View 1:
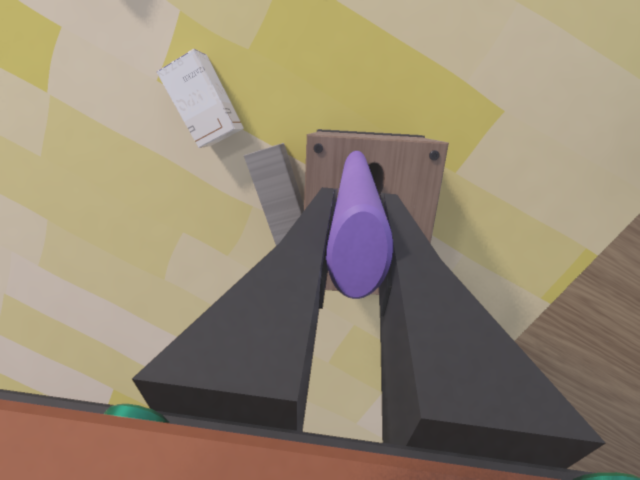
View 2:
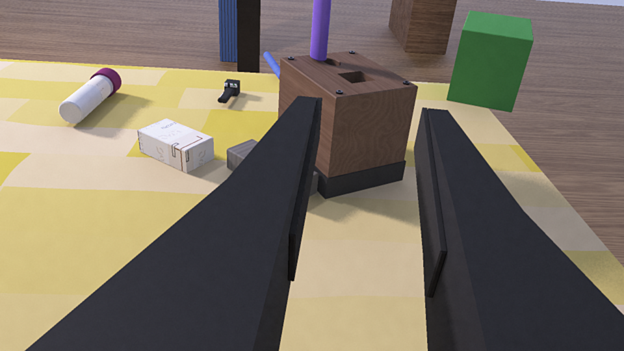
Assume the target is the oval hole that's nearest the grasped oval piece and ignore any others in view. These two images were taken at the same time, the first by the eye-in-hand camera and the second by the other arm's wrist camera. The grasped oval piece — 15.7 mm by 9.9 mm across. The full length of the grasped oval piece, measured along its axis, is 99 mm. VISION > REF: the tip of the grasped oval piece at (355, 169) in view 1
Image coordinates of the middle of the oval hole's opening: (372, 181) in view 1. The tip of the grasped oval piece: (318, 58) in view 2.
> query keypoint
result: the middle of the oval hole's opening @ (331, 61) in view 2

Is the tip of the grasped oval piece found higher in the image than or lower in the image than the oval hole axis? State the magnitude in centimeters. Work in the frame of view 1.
Higher, 0.5 cm
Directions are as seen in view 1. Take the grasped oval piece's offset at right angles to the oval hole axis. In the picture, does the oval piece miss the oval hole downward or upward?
It misses upward in the picture.
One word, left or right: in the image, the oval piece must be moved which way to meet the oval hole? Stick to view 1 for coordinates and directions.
right
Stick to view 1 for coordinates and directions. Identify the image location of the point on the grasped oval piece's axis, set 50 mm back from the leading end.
(356, 191)
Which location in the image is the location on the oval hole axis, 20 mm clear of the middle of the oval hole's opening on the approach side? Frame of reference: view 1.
(375, 189)
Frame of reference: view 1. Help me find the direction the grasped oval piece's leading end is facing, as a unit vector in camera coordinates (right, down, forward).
[0.10, -0.34, 0.94]
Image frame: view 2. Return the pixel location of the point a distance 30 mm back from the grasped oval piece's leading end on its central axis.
(321, 13)
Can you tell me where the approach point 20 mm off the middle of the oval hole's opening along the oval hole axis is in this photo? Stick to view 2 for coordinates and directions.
(334, 32)
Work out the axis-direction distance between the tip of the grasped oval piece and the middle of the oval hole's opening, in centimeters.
0.2 cm
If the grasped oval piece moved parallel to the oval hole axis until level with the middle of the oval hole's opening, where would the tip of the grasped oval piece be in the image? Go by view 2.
(317, 60)
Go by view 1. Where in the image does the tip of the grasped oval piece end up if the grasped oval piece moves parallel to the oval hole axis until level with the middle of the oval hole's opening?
(355, 168)
